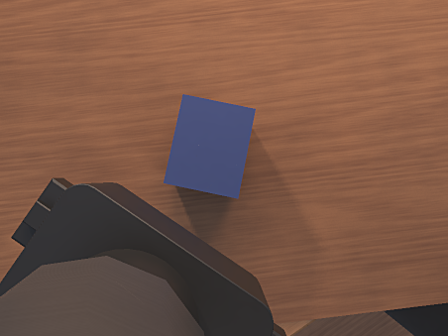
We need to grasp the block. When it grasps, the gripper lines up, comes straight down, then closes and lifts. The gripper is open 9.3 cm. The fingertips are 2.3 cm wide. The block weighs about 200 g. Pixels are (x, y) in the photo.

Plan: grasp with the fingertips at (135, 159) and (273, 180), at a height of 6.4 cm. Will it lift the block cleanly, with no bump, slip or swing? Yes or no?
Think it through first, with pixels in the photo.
Way in: clear.
The fingers overlap it by 1.2 cm from their tips.
Width at the pads: 4.9 cm
Once gripped, the pads press on it head-on.
Weight: about 200 g
Center of mass: (210, 148), 1.6 cm horizontally from the middle of where it's gripped
The pads can hold that.
Answer: Yes
